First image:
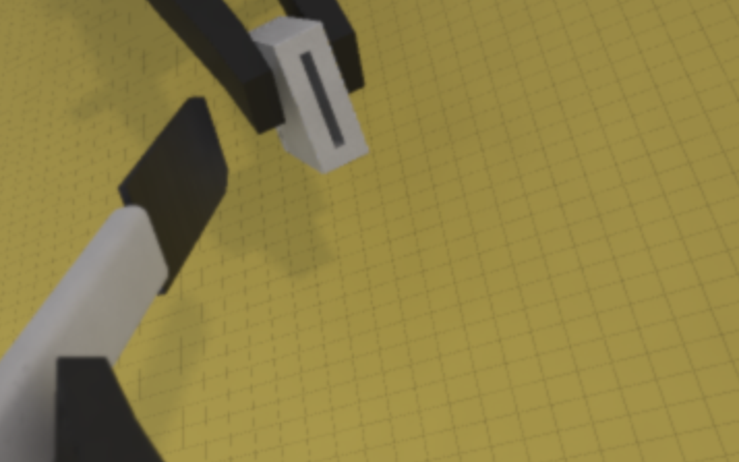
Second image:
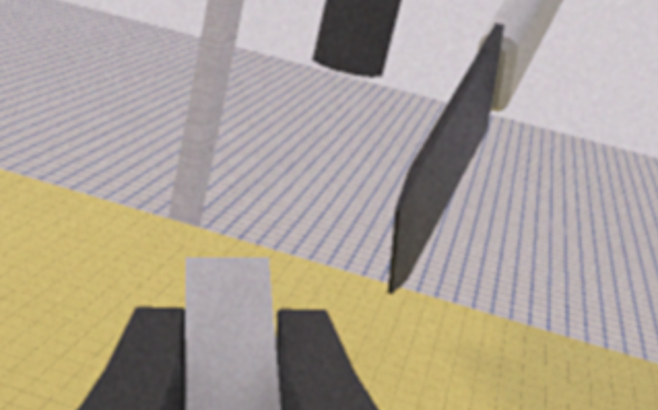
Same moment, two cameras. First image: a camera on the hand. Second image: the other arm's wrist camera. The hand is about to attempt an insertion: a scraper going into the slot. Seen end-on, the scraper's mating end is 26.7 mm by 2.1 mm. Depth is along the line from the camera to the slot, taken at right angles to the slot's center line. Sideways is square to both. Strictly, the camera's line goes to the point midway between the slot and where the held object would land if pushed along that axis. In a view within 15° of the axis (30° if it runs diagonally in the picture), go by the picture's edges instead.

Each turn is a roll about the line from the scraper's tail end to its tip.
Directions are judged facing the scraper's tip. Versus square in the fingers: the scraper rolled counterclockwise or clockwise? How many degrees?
clockwise, 26 deg

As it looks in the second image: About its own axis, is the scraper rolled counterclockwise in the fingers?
no

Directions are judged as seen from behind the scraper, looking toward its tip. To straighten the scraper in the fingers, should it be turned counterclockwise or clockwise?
clockwise

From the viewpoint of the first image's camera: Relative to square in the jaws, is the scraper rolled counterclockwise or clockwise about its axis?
counterclockwise
